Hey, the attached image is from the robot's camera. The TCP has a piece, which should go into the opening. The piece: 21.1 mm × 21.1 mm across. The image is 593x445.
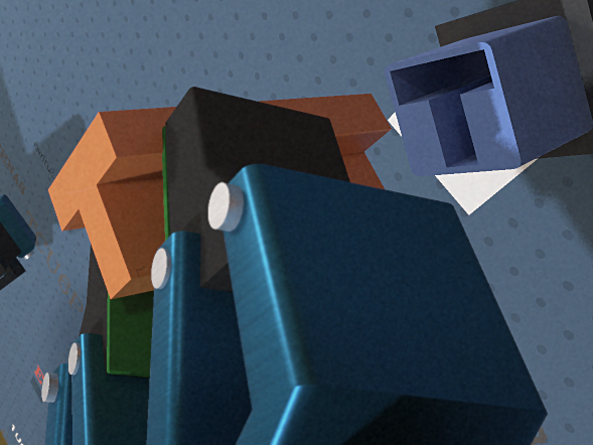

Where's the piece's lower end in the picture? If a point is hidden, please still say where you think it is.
(360, 179)
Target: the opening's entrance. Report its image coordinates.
(448, 113)
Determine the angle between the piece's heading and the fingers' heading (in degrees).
69
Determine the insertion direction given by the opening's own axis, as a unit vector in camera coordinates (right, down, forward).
[0.82, -0.27, 0.50]
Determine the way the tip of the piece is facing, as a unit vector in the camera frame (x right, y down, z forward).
[0.86, -0.09, 0.51]
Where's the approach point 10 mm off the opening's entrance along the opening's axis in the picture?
(416, 127)
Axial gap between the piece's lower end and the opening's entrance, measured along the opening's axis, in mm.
30.1 mm
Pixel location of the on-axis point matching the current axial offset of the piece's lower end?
(344, 156)
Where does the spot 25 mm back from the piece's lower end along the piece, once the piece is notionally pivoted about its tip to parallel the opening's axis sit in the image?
(254, 226)
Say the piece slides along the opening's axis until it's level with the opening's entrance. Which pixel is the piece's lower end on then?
(464, 133)
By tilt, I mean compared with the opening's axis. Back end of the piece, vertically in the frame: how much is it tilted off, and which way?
11°, up
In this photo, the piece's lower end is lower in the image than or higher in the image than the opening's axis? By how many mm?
4.6 mm lower
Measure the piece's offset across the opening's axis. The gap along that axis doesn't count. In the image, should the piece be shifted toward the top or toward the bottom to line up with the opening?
Toward the top
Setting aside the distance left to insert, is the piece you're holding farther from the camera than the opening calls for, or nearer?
Nearer
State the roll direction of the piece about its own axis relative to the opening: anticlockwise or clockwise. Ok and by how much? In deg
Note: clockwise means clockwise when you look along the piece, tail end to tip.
27° anticlockwise
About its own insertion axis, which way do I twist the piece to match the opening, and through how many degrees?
Clockwise, through 27 degrees.
